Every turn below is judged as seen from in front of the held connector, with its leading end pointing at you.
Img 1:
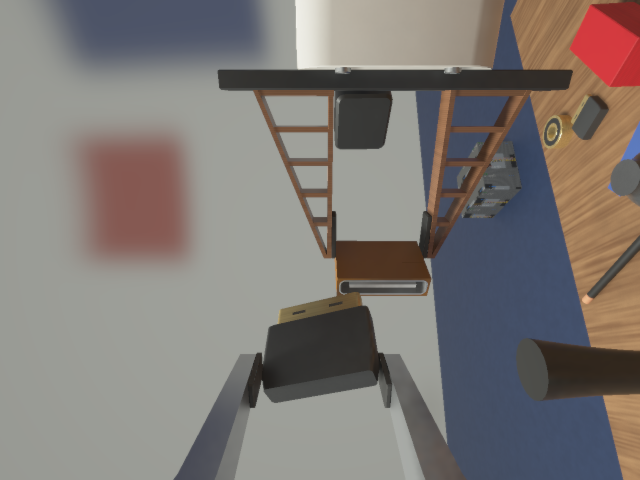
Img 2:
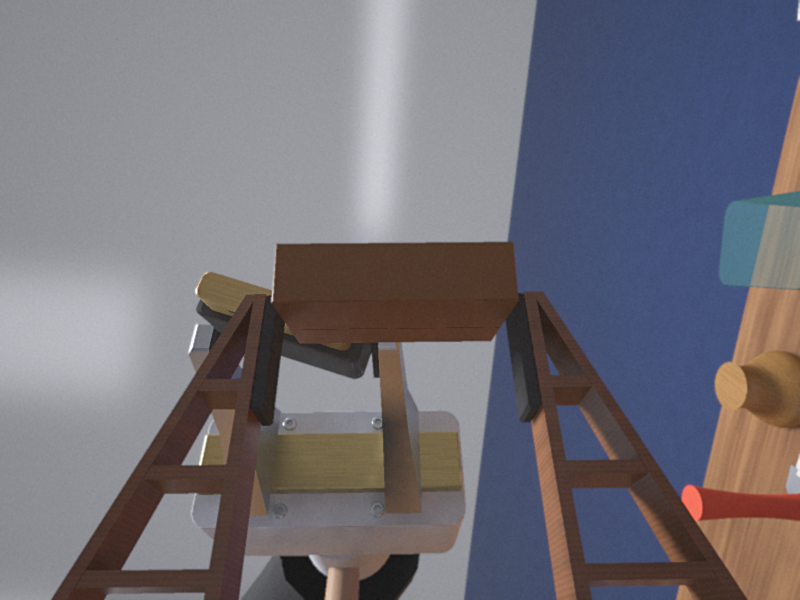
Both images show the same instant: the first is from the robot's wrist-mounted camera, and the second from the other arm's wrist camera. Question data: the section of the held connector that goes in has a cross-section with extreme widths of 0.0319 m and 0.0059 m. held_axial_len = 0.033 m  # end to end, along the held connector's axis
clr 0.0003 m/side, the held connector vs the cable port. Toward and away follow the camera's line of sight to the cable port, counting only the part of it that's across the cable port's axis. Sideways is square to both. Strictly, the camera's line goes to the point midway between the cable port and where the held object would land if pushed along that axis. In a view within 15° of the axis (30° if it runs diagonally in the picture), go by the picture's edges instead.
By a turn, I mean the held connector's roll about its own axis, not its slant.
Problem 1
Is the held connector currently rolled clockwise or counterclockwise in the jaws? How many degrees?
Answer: clockwise, 18 deg
